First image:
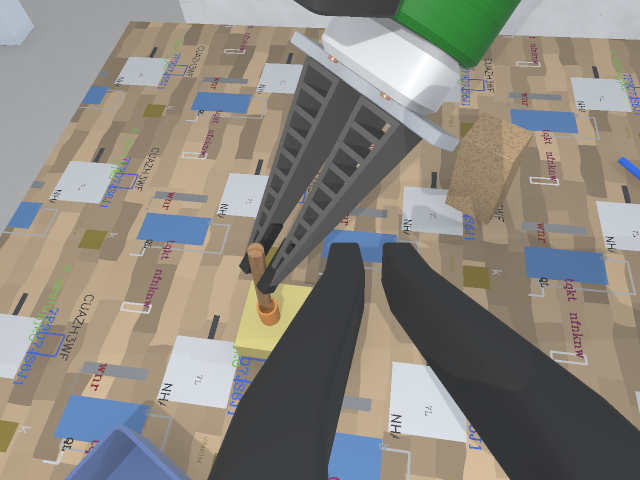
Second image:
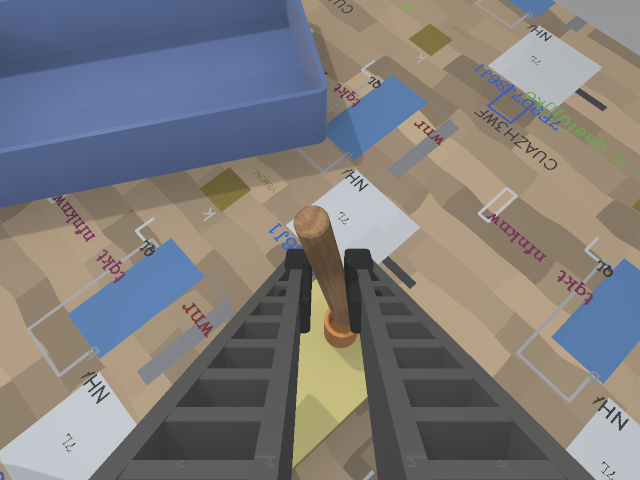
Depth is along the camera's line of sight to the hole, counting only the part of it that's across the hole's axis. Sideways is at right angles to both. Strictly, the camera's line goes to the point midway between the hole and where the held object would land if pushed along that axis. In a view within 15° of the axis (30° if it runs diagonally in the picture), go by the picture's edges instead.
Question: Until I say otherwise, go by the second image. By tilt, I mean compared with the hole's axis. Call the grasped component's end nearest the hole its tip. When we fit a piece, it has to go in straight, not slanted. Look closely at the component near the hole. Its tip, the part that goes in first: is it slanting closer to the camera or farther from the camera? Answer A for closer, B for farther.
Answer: B

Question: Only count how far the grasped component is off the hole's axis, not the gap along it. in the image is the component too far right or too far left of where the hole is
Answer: too far right

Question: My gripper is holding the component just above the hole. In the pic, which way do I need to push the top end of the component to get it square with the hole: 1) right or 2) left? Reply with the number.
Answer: 1
